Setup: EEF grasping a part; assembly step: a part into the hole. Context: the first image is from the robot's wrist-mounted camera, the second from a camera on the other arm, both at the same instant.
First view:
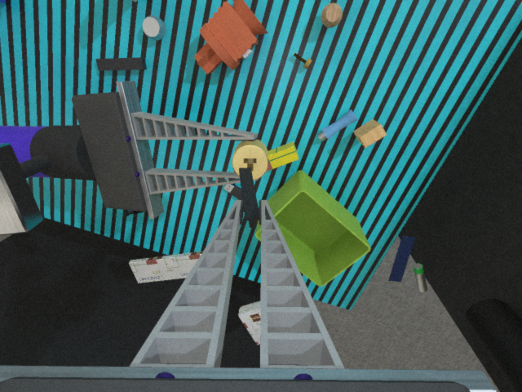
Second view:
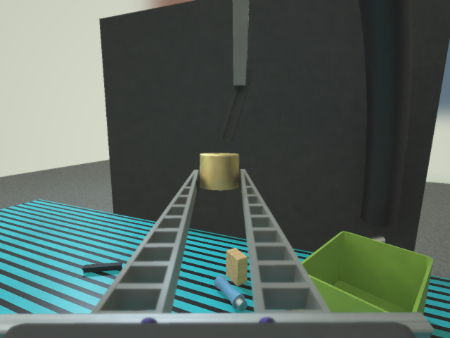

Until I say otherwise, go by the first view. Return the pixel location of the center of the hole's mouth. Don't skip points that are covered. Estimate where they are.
(250, 164)
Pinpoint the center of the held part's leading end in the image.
(245, 172)
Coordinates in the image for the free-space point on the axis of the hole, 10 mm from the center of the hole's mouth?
(249, 169)
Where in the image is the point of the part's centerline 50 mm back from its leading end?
(252, 220)
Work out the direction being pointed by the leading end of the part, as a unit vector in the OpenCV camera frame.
[-0.13, -0.64, 0.75]
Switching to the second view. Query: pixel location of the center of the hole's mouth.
(221, 153)
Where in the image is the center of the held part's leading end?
(225, 140)
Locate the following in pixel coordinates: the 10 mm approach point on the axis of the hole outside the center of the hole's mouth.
(221, 139)
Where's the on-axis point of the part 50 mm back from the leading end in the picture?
(246, 72)
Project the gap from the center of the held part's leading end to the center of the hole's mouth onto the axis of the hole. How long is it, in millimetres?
9.4 mm
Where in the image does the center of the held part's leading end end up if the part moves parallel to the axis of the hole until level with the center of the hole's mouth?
(225, 154)
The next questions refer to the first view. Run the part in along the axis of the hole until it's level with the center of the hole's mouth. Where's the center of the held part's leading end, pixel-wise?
(245, 168)
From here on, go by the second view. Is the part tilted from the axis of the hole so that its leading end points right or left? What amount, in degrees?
left, 17°
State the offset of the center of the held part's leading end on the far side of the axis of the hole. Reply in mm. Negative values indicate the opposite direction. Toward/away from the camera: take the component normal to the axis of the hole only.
-3.7
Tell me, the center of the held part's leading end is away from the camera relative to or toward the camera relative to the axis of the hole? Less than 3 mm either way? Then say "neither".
toward
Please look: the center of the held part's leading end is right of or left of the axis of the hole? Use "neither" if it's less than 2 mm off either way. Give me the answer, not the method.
right
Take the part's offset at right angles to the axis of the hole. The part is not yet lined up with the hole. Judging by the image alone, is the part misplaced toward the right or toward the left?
Toward the right
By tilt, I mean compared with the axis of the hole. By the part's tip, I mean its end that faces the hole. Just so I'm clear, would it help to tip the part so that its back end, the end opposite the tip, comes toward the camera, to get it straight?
Yes
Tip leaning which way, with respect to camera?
Toward the camera.
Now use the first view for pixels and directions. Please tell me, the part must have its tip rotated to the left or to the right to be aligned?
To the right.
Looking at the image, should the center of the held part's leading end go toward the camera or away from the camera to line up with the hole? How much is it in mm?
toward, 3.6 mm
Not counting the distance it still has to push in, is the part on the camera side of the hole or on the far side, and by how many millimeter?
On the far side, 3.6 mm.
